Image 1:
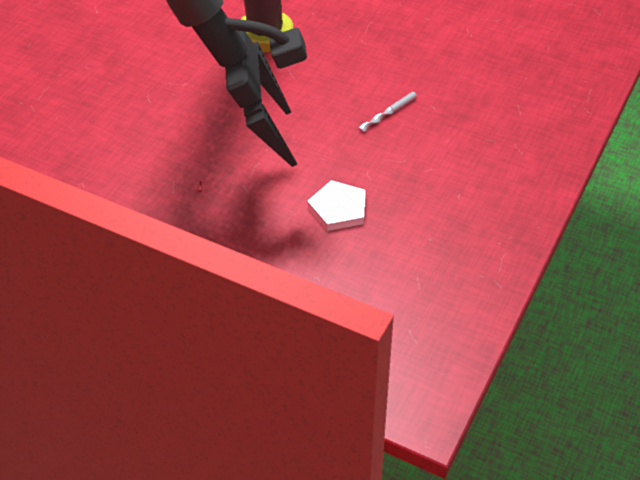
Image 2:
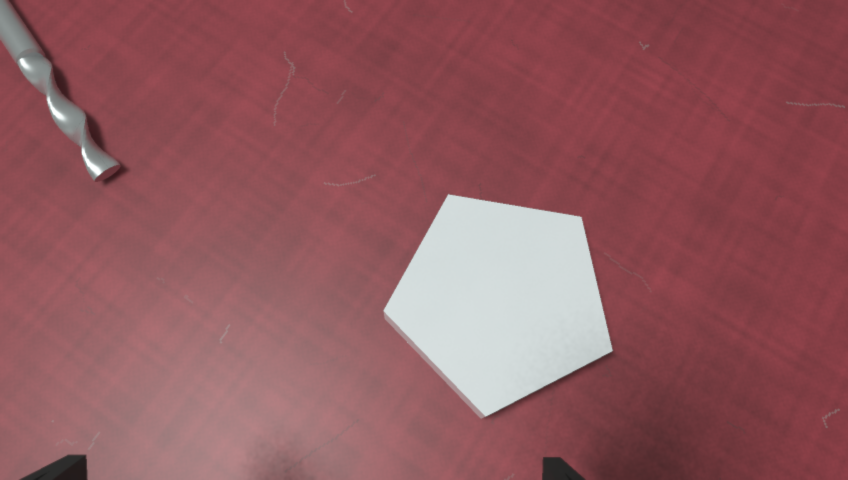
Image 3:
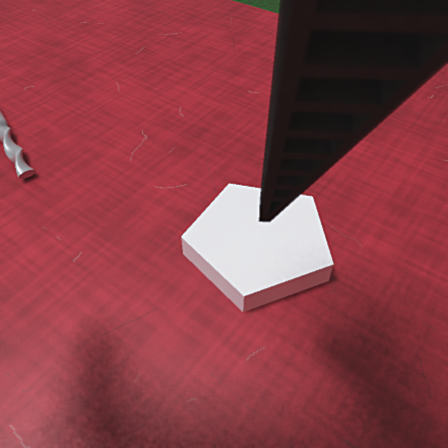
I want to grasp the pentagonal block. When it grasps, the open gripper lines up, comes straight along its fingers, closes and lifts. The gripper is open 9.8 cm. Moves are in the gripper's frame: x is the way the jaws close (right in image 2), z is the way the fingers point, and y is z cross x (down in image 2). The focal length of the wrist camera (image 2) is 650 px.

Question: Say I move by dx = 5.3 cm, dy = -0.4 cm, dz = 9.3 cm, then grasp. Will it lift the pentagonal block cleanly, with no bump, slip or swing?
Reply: Yes.
